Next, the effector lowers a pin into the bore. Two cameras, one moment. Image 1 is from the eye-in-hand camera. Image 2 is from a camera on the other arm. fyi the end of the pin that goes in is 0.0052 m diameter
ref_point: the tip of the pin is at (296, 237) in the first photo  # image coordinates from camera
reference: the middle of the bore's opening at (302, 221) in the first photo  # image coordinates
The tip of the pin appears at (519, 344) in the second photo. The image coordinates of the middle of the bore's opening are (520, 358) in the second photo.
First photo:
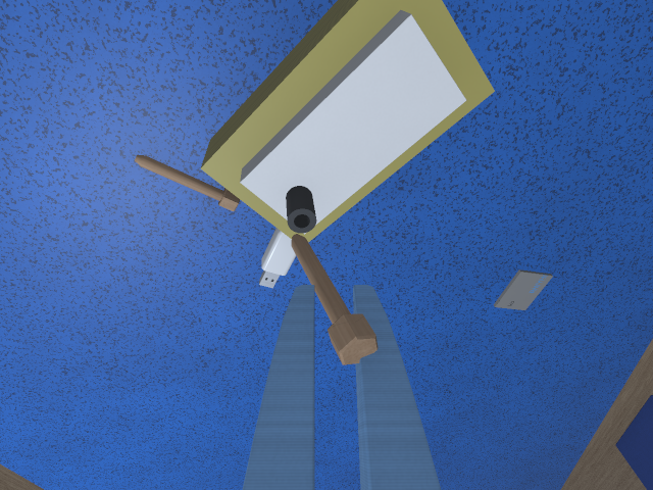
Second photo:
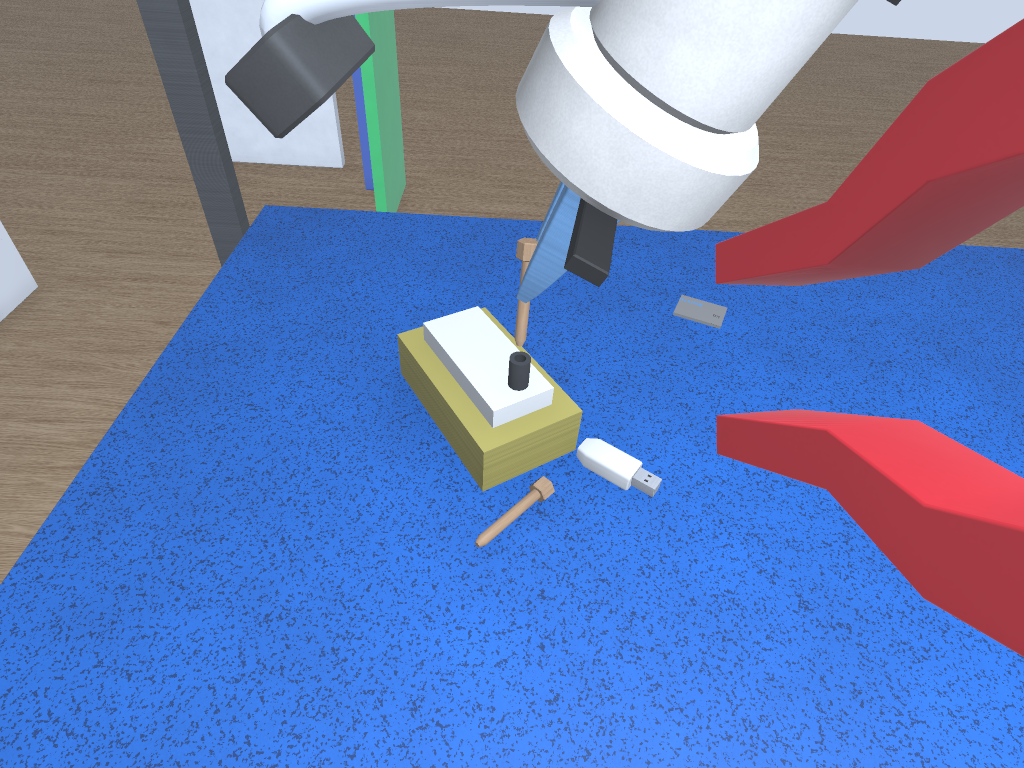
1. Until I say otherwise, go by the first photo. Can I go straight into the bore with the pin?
Not yet. Swing the pin's rear end 15° left, pivoting on its tip. Move the pin 0.003 m right and 0.001 m away from the camera. Then push it straight in.
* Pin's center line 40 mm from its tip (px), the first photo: (347, 329)
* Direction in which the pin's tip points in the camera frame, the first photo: [-0.35, -0.56, 0.75]
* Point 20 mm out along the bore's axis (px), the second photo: (523, 323)
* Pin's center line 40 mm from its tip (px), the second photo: (528, 257)
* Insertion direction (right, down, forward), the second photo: [-0.05, 0.73, 0.68]
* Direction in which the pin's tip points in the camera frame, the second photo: [-0.09, 0.88, 0.47]
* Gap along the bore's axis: 0.010 m
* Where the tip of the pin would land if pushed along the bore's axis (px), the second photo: (518, 361)
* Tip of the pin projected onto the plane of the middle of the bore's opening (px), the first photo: (294, 220)
